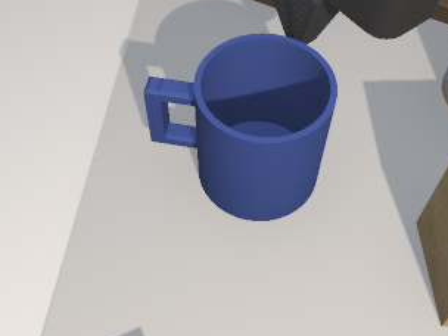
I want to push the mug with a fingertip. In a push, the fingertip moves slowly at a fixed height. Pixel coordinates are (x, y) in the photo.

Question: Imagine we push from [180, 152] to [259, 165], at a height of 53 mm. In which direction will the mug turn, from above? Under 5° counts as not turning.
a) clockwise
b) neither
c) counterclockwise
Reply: c
